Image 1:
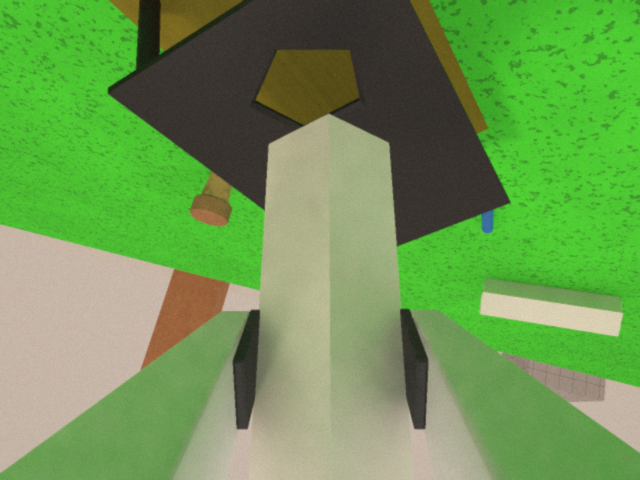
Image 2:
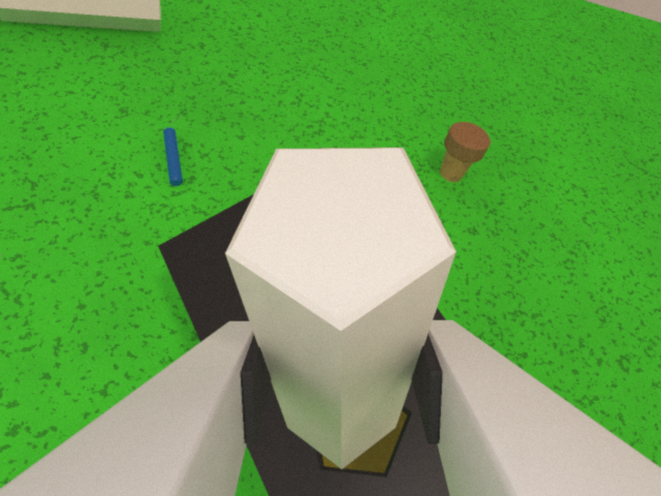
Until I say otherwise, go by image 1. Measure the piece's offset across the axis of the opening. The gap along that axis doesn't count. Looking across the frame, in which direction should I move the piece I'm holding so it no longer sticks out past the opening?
To the left.
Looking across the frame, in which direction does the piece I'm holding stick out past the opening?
To the right.
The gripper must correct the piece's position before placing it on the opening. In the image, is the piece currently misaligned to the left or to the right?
To the right
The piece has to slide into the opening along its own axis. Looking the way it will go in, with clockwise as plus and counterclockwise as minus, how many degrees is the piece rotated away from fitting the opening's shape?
+29°
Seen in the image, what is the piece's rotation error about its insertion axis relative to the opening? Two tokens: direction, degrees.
clockwise 29
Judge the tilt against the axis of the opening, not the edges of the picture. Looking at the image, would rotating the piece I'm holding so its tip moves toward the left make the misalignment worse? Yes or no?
No
